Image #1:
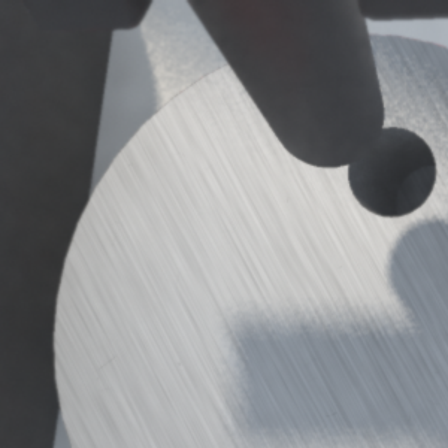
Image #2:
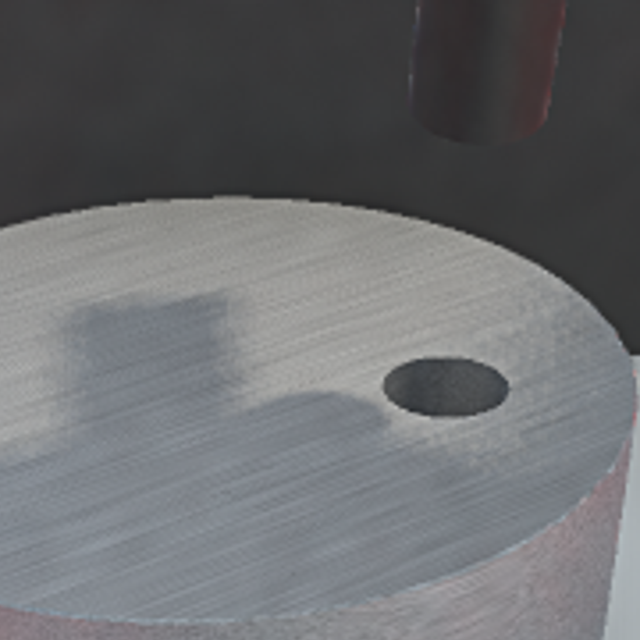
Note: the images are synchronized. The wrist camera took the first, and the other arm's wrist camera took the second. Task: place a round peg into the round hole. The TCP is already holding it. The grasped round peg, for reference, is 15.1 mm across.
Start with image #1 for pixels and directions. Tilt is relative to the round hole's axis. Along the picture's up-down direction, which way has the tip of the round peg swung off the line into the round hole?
Downward

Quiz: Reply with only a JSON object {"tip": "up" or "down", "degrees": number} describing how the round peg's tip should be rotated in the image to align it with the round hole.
{"tip": "up", "degrees": 2}

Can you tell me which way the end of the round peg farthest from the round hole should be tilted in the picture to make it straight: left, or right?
Left

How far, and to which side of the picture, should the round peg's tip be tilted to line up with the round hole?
12° to the right

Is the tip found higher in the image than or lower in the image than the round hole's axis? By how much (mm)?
higher, 1 mm

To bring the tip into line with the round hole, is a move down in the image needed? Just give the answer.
yes
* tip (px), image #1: (327, 112)
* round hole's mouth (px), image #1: (392, 172)
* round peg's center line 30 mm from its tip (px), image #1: (292, 29)
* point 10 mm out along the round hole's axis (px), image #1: (375, 159)
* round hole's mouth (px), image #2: (445, 386)
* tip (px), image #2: (477, 104)
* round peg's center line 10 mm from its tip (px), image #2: (490, 13)
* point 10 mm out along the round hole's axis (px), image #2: (450, 308)
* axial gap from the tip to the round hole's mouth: 33 mm
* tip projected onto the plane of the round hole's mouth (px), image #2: (458, 386)
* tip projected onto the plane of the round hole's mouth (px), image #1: (392, 163)
